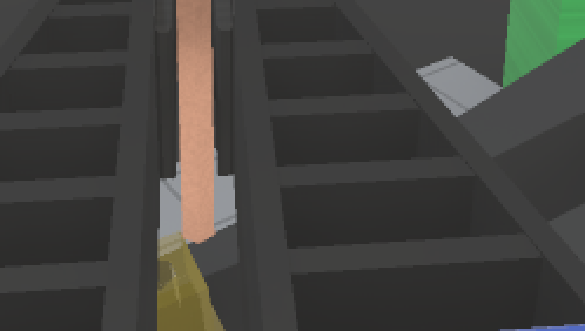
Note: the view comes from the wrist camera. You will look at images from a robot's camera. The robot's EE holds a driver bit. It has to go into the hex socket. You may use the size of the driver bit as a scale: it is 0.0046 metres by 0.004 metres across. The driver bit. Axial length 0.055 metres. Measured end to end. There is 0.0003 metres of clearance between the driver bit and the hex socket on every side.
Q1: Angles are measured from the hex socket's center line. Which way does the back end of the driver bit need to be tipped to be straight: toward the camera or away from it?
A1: The back end needs to be tipped away from the camera.
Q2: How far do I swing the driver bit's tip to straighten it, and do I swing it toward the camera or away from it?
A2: 5°, toward the camera
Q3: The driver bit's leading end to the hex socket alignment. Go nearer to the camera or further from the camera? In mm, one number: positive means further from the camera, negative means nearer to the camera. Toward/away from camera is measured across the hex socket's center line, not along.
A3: -4.9
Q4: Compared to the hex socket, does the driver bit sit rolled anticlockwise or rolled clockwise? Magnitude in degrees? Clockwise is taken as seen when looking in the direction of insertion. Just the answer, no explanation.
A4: clockwise, 16°
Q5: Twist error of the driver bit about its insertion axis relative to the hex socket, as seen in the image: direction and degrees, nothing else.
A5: clockwise 16°
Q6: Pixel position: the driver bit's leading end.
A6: [198, 231]
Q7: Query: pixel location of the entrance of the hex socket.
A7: [154, 273]
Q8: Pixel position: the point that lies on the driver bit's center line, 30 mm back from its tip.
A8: [194, 33]
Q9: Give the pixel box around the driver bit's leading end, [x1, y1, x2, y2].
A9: [181, 218, 214, 244]
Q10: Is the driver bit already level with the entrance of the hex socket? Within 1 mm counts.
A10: yes
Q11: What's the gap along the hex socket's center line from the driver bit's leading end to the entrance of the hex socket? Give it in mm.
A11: 0.4 mm
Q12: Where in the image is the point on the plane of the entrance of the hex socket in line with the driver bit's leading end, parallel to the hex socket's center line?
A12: [198, 233]
